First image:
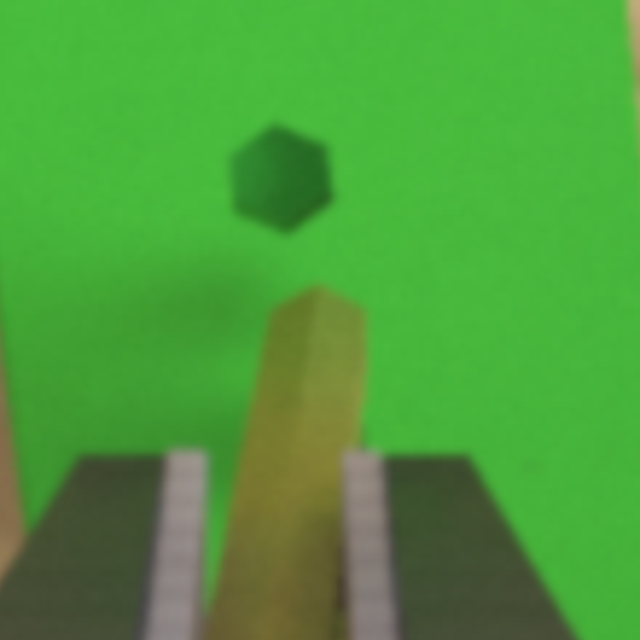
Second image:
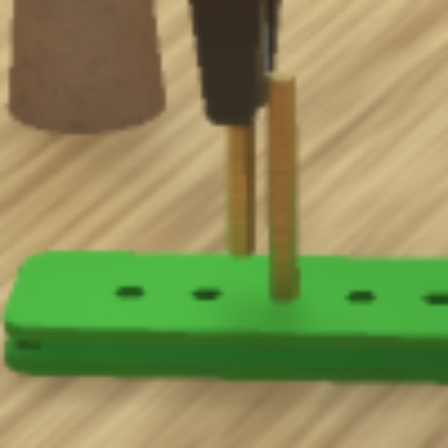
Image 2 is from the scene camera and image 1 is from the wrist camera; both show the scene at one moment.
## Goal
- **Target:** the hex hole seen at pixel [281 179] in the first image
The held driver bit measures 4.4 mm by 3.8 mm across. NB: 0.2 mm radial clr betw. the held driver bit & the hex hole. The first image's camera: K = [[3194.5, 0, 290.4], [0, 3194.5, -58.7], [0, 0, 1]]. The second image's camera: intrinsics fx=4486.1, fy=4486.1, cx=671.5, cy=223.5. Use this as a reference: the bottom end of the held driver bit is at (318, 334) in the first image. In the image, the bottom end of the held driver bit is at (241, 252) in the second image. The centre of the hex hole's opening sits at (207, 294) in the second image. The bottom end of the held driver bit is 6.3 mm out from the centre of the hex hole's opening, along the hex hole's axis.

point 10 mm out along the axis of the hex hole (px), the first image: (280, 240)
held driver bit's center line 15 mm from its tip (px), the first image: (299, 463)
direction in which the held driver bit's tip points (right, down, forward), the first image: [0.05, -0.18, 0.98]
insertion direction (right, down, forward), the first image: [0.00, -0.16, 0.99]
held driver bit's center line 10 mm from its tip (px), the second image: (240, 189)
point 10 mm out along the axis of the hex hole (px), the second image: (205, 229)
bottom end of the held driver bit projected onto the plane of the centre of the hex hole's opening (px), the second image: (242, 292)
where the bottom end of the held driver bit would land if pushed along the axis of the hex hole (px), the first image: (317, 291)
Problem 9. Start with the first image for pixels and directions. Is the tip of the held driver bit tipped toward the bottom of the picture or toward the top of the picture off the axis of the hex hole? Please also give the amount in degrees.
up, 1°
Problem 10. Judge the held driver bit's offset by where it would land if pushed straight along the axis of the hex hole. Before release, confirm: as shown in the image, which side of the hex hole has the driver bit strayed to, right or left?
Right
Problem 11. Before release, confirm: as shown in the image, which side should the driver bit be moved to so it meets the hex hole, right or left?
Left
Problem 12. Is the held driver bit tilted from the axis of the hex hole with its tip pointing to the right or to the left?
right
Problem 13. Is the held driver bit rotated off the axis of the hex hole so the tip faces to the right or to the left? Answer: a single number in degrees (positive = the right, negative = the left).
3
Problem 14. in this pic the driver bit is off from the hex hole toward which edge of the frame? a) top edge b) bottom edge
b
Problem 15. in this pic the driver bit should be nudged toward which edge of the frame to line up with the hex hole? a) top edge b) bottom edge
a
